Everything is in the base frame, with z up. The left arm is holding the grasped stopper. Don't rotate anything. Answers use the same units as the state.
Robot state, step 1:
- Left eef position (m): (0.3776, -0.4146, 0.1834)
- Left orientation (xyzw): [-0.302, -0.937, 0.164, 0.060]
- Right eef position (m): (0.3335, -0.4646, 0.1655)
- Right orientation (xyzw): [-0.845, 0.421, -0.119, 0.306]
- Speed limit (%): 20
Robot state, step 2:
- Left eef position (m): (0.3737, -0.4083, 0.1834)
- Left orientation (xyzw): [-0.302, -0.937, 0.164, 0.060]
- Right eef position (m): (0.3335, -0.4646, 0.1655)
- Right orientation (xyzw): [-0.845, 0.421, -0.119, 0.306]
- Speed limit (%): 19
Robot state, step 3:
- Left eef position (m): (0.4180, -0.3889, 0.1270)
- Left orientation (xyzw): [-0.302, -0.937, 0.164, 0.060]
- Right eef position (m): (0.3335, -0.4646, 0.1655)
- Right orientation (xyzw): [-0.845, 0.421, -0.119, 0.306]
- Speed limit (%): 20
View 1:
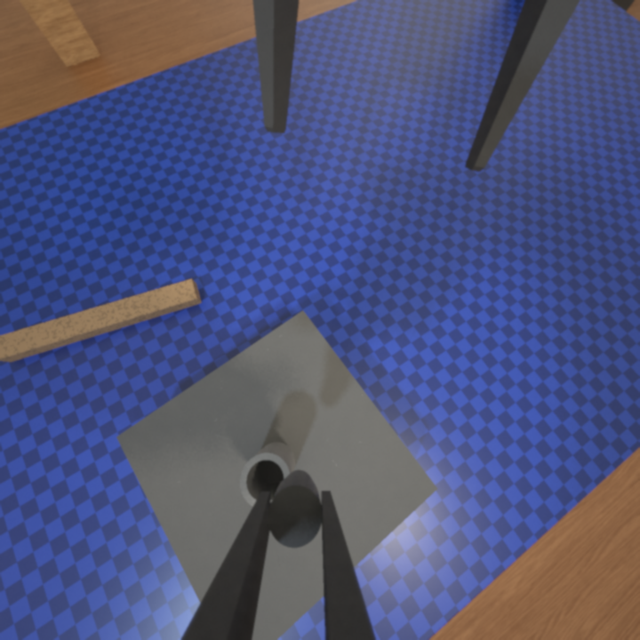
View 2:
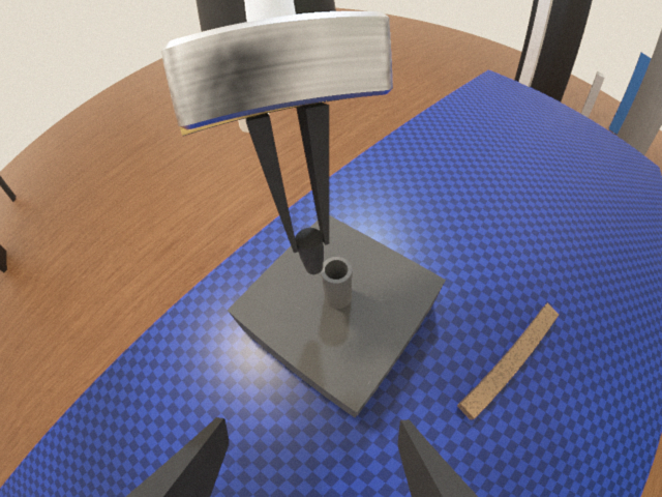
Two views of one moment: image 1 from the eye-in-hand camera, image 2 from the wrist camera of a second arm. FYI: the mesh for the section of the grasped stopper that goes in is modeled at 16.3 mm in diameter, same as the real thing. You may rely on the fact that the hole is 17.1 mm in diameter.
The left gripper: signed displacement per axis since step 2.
(0.0443, 0.0194, -0.0564)
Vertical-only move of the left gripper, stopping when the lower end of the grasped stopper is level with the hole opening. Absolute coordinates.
(0.4180, -0.3889, 0.1164)
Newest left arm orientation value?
[-0.302, -0.937, 0.164, 0.060]
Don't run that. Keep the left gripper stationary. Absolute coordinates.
(0.4180, -0.3889, 0.1270)
